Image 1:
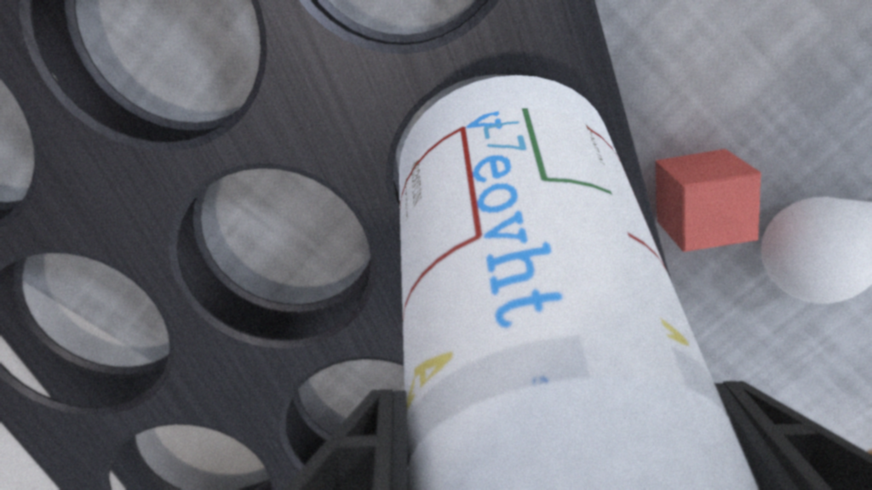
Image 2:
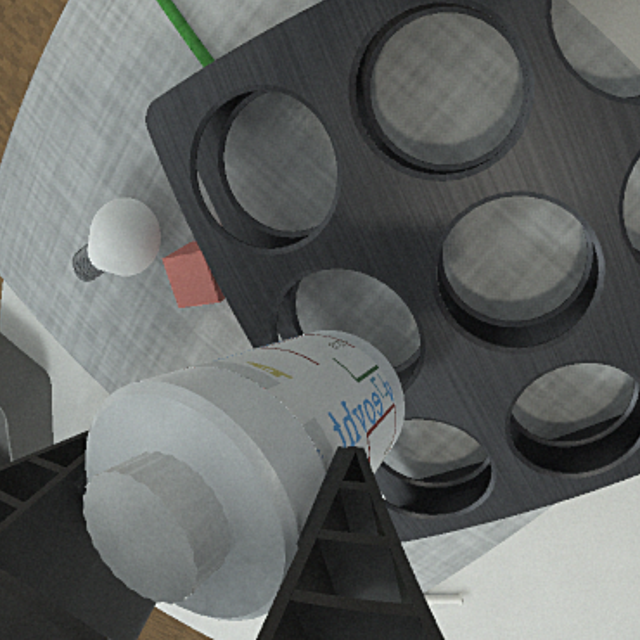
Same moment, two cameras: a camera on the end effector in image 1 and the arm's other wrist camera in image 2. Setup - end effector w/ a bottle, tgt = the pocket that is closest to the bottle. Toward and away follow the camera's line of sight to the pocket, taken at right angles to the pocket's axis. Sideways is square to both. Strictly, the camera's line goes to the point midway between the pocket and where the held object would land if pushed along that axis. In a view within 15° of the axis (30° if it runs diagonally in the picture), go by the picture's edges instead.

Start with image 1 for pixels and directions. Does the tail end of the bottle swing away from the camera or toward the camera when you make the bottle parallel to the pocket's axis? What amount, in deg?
20° toward
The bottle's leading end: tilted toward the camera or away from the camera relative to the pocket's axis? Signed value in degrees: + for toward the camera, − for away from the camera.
20
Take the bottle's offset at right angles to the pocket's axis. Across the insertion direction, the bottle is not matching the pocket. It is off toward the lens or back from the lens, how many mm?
Toward the lens, 11.2 mm.
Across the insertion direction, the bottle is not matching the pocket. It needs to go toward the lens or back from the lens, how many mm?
Back from the lens, 11.2 mm.
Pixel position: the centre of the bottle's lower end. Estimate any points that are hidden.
(502, 163)
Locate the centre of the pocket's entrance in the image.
(494, 178)
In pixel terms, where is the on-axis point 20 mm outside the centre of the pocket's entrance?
(502, 204)
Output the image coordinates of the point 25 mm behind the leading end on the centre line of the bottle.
(518, 235)
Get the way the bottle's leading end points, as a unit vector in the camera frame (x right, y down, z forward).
[-0.06, -0.71, 0.70]
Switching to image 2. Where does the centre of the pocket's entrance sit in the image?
(345, 341)
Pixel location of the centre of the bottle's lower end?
(335, 400)
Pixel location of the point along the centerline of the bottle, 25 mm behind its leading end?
(309, 419)
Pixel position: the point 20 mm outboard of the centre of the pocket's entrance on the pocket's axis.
(331, 367)
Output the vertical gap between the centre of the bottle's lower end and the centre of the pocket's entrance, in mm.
22.9
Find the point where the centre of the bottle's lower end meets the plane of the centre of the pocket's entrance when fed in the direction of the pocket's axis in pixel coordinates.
(350, 367)
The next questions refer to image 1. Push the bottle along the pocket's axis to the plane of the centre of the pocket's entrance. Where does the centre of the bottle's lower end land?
(493, 138)
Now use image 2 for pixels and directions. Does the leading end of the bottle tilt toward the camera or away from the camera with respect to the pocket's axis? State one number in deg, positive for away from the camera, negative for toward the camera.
17
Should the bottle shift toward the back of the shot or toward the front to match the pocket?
Toward the front
